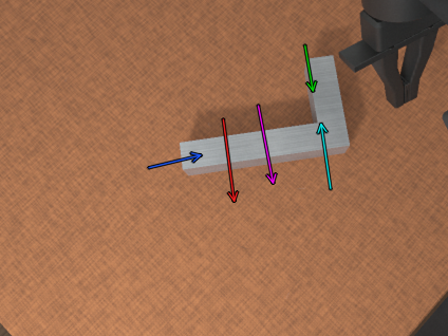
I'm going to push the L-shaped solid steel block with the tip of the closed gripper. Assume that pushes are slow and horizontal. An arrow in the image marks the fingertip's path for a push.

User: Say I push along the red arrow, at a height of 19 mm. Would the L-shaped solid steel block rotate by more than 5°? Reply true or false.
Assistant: true

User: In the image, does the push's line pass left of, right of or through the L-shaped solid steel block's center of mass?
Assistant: Left of it

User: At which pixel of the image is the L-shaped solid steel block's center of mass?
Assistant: (282, 132)

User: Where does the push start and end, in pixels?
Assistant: From (223, 119) to (234, 200)
